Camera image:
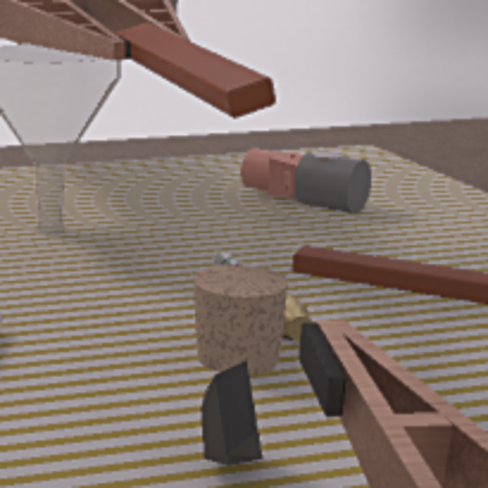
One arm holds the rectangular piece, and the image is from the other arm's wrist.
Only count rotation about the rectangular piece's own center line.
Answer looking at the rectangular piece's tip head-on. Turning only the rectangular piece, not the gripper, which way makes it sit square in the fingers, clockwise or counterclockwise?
Clockwise
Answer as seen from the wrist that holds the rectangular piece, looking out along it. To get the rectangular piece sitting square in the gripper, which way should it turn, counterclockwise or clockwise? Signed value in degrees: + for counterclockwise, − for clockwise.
15
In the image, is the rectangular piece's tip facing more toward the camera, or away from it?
Toward
